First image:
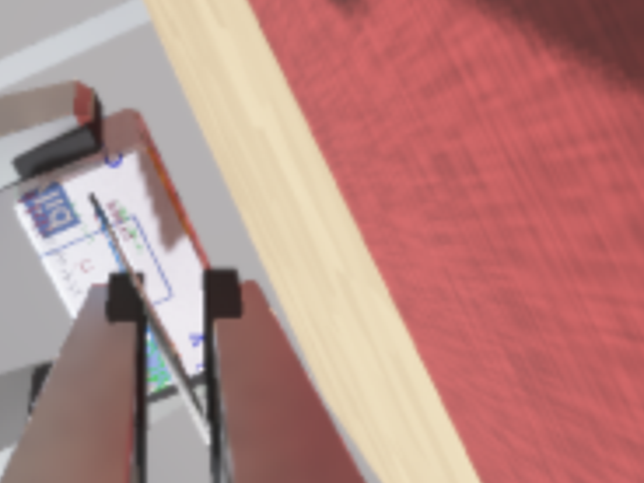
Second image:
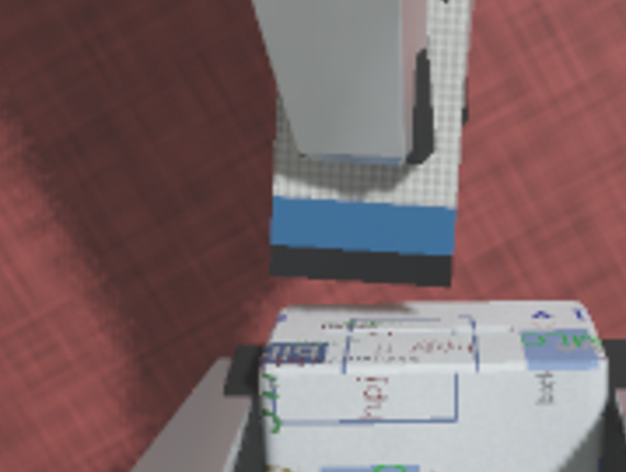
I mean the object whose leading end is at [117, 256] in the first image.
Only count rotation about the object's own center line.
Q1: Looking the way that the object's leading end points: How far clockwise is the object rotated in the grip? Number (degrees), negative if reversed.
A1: -18
